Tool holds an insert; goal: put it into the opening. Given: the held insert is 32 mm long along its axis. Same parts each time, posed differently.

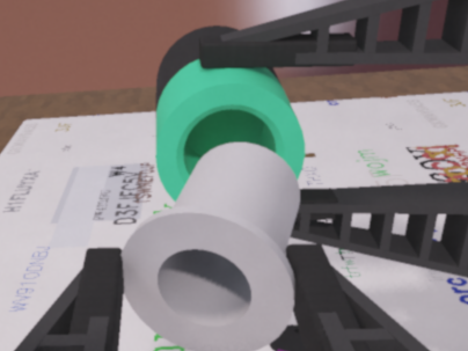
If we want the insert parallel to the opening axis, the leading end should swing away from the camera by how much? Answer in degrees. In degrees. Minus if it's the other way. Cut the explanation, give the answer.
1
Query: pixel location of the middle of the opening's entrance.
(230, 156)
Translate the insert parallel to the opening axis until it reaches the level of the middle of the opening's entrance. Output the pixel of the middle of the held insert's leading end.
(231, 136)
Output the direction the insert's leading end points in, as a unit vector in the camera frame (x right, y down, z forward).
[0.30, -0.58, 0.76]

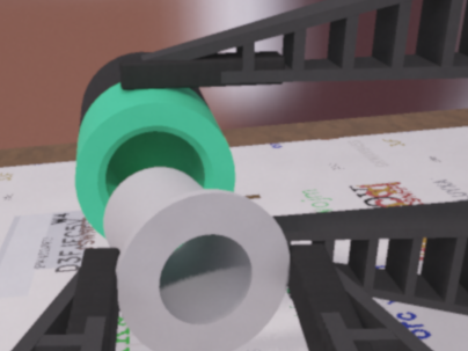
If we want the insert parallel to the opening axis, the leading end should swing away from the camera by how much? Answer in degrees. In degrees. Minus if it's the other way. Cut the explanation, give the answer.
-3
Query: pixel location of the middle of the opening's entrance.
(156, 182)
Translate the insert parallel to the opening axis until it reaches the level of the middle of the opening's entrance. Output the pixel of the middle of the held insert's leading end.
(152, 192)
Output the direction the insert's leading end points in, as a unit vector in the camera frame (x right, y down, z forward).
[-0.27, -0.36, 0.89]

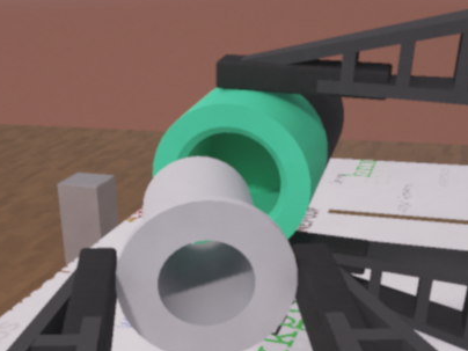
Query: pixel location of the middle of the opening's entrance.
(228, 183)
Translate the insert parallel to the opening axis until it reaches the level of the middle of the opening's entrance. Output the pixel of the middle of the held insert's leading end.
(217, 182)
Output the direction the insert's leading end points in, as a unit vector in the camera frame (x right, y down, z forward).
[-0.01, -0.46, 0.89]

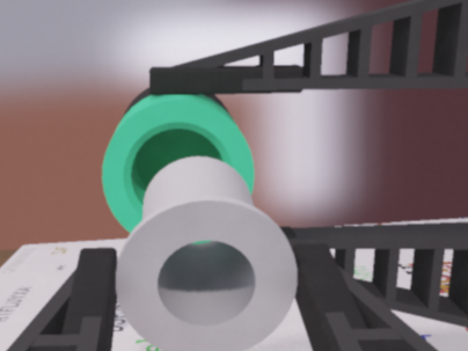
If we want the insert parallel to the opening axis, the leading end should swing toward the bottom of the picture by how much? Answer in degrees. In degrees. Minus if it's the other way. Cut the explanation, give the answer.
9
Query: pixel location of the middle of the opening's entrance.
(178, 177)
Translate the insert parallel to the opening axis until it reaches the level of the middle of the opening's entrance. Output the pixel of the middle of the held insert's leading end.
(193, 182)
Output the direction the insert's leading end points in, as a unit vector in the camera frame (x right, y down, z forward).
[-0.01, -0.46, 0.89]

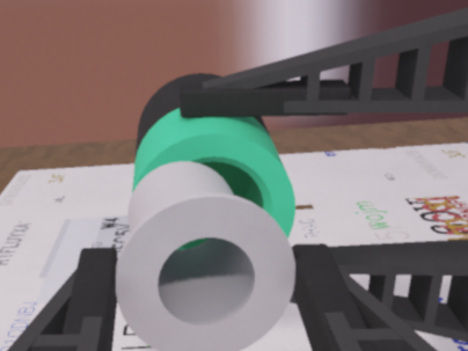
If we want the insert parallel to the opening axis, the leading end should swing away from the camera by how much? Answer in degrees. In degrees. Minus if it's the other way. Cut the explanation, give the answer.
-2
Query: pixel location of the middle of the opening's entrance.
(213, 213)
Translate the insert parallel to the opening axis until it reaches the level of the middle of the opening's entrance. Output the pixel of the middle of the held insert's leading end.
(180, 198)
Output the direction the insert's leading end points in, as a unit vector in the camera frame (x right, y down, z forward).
[-0.11, -0.41, 0.90]

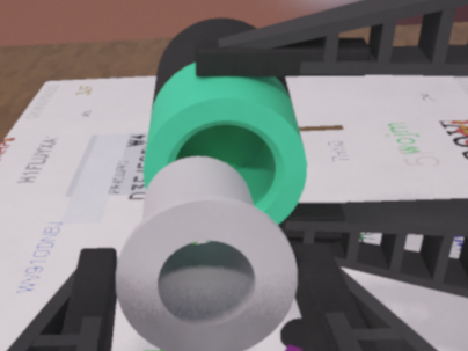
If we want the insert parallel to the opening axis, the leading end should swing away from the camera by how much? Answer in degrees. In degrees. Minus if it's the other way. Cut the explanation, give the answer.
-8
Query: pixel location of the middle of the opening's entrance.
(224, 175)
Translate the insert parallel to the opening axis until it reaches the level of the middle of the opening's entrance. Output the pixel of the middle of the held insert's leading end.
(197, 176)
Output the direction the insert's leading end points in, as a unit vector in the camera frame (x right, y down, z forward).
[-0.01, -0.46, 0.89]

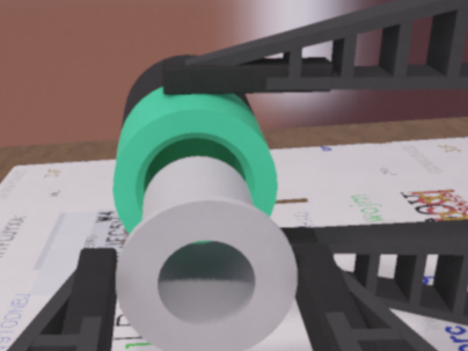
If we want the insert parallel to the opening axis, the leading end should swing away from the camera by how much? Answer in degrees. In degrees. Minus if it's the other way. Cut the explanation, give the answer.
0
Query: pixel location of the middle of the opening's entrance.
(195, 190)
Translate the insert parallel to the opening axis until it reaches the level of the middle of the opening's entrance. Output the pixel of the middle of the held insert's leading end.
(195, 190)
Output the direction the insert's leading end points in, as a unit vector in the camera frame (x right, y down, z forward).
[-0.01, -0.46, 0.89]

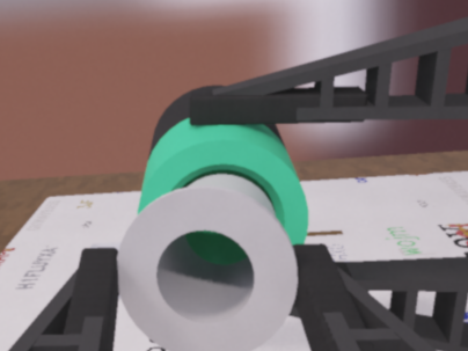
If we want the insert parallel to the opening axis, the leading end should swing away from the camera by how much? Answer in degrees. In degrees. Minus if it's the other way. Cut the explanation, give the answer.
-8
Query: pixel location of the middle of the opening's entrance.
(222, 223)
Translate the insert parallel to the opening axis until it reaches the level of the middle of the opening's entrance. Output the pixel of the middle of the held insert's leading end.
(222, 223)
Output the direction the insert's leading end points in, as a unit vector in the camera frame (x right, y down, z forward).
[0.16, -0.30, 0.94]
